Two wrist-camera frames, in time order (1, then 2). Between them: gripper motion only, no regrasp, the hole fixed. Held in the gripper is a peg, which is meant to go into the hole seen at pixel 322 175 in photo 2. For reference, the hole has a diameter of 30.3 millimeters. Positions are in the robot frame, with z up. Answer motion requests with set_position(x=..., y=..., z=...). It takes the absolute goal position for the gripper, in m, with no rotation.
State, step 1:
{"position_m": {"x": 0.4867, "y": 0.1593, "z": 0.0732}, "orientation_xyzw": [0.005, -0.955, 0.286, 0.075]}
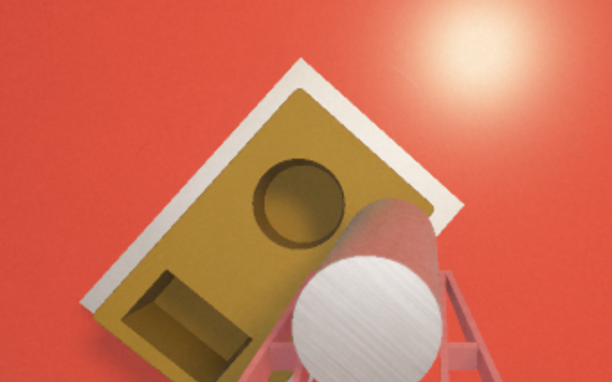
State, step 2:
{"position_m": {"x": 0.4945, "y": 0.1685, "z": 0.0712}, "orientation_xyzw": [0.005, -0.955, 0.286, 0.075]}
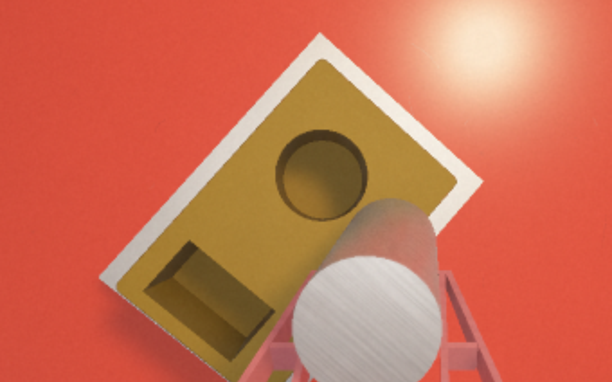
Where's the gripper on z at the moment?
0.0712 m
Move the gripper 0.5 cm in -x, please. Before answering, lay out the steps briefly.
Now at {"x": 0.4945, "y": 0.1685, "z": 0.0712}
Move by {"x": -0.0050, "y": 0.0000, "z": 0.0000}
x: 0.4945 - 0.0050 = 0.4895
y: 0.1685 + 0.0000 = 0.1685
z: 0.0712 + 0.0000 = 0.0712
Answer: set_position(x=0.4895, y=0.1685, z=0.0712)
